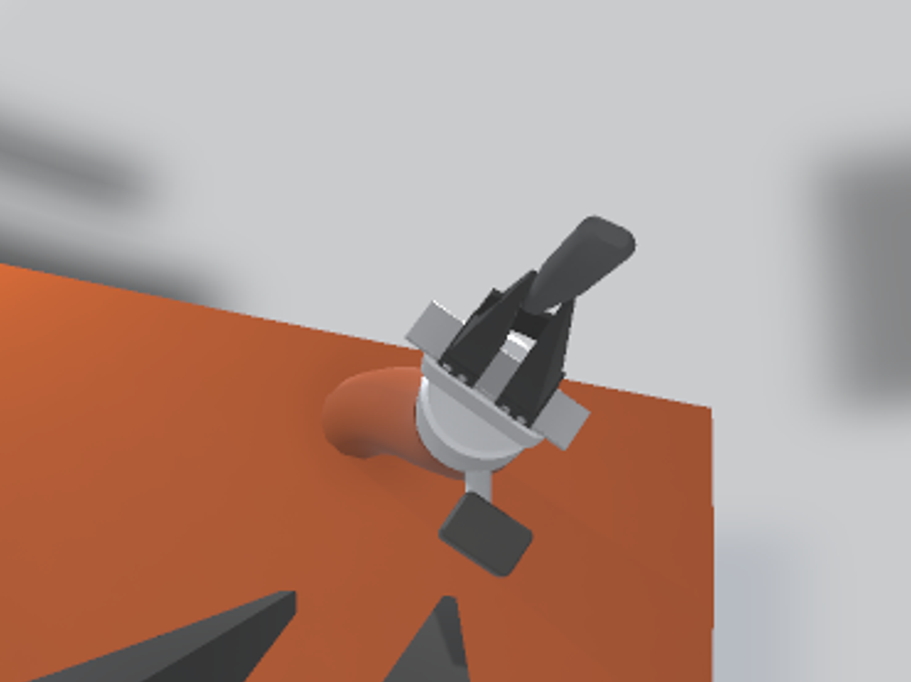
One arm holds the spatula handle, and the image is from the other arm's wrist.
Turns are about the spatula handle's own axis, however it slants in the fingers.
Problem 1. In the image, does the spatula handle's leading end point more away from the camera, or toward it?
Toward
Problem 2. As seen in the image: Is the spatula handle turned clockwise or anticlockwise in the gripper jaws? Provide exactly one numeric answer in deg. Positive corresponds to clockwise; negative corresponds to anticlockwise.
-14
